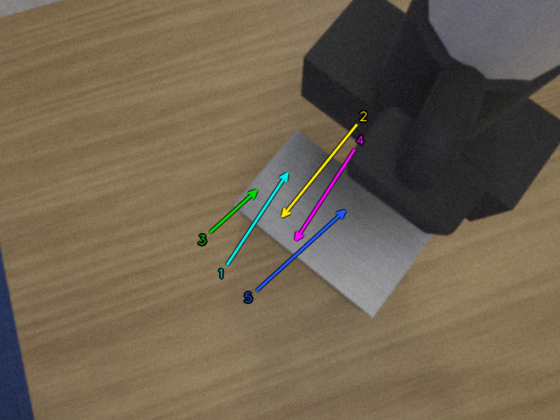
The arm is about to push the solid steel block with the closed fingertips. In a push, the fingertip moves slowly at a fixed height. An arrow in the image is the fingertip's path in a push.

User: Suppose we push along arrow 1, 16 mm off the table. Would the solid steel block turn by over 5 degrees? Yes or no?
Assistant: Yes
